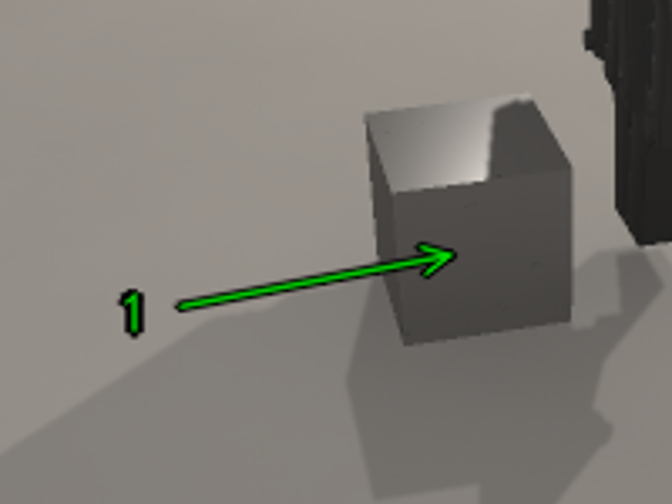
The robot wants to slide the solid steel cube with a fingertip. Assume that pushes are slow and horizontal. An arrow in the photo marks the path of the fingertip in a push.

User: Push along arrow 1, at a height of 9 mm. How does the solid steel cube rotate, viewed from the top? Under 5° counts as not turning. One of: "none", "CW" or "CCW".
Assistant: none

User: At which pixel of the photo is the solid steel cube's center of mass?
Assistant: [467, 217]

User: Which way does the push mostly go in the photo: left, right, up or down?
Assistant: right

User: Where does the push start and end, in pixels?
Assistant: From [180, 306] to [449, 255]
